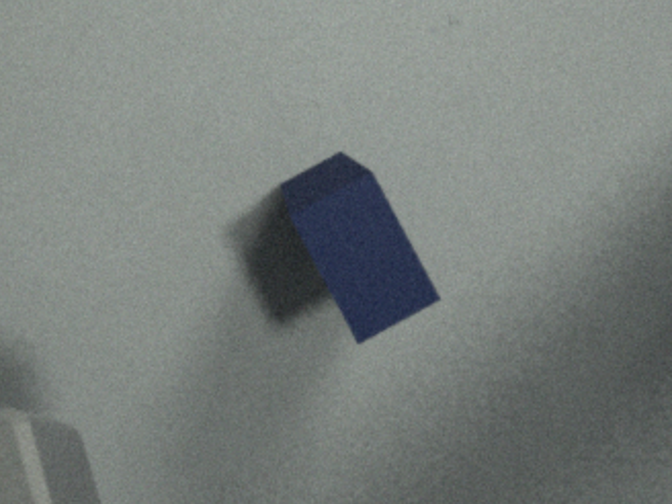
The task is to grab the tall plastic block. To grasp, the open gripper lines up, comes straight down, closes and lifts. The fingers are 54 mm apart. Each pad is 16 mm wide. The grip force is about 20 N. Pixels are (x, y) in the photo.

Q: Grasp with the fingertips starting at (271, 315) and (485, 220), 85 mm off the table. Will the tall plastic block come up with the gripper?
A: No
